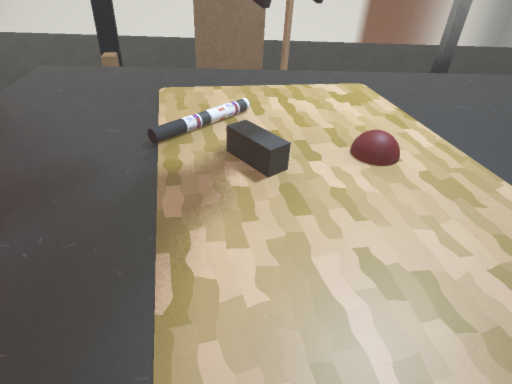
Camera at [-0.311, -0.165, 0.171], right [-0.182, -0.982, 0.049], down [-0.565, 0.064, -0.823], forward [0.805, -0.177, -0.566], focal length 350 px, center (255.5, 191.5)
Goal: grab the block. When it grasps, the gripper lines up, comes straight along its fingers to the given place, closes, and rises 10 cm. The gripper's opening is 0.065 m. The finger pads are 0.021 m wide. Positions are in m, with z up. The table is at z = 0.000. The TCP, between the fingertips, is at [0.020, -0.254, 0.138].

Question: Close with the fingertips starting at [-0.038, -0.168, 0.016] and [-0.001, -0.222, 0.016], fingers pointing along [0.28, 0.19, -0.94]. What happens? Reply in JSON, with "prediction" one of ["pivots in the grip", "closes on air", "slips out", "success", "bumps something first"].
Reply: {"prediction": "bumps something first"}
